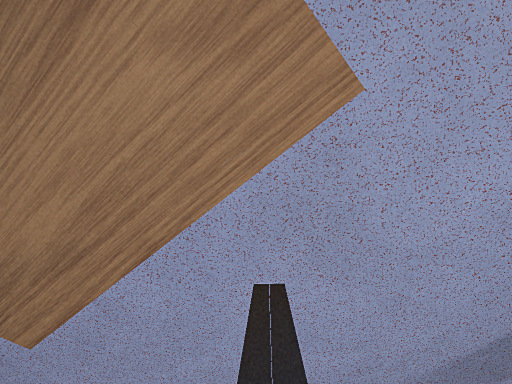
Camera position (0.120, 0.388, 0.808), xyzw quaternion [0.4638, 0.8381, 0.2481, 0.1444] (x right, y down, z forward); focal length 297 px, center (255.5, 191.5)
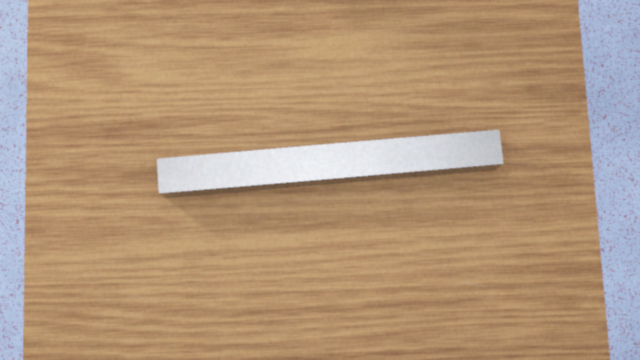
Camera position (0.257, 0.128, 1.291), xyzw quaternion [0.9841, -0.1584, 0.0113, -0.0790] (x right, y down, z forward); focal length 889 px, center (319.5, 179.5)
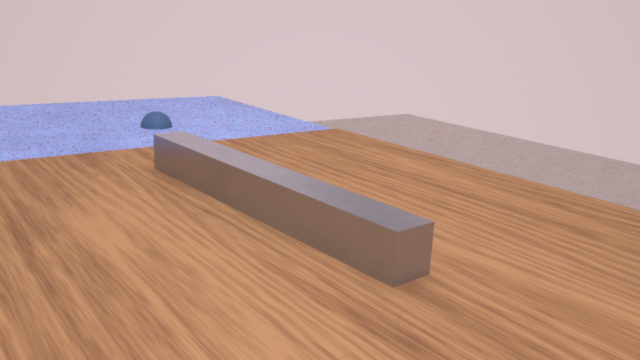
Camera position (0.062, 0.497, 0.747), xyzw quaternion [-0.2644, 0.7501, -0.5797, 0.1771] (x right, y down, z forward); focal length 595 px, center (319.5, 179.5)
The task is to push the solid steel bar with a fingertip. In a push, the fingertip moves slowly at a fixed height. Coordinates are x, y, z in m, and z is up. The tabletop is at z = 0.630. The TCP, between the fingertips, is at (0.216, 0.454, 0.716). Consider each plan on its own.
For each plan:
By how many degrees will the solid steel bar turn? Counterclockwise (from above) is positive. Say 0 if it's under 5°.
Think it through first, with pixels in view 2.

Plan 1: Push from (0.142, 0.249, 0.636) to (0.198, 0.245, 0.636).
Center of mass: (329, 164)
Path: (124, 215) to (197, 197)
Looking along the push, its line passes 0.002 m left of the center of mass.
That leaves almost no lever to turn it.
Answer: 0

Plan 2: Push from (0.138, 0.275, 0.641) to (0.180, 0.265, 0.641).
Center of mass: (329, 164)
Path: (106, 182) to (165, 177)
Looking along the push, its line passes 0.001 m left of the center of mass.
That leaves almost no lever to turn it.
Answer: 0
